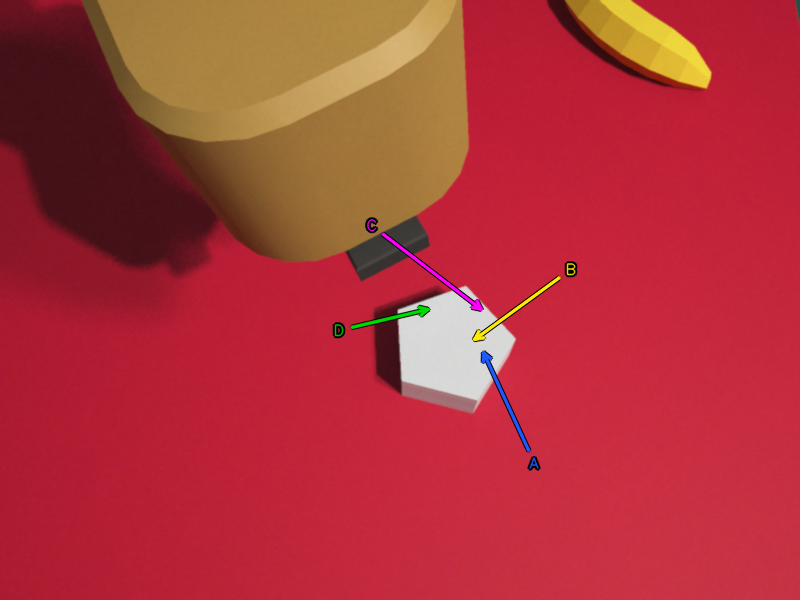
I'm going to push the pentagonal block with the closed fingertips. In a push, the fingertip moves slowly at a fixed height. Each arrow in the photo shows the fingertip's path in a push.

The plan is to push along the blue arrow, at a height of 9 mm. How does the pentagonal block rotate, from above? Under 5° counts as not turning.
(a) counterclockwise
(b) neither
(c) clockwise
a
